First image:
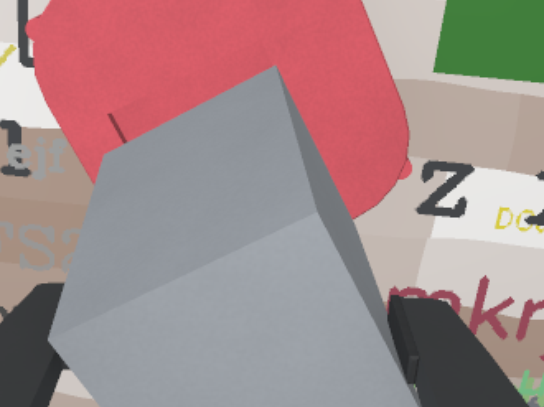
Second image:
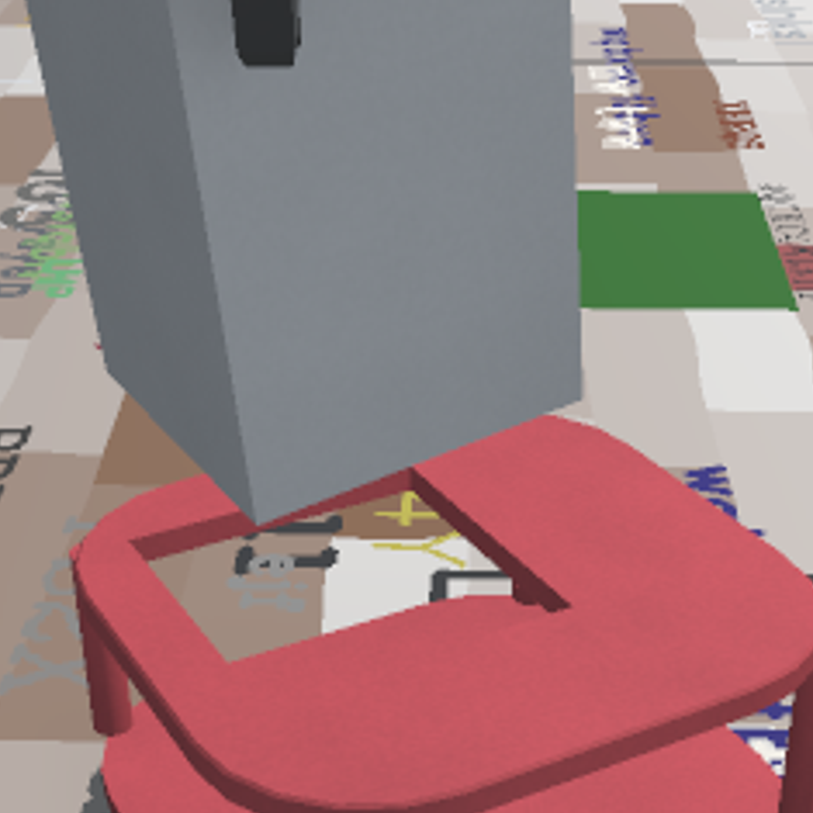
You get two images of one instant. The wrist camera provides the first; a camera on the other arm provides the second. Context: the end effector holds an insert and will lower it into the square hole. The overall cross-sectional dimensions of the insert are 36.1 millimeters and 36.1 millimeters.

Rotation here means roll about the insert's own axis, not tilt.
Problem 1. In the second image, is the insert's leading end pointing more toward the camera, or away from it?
Away
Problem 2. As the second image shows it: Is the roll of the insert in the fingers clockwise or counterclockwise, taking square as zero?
Counterclockwise
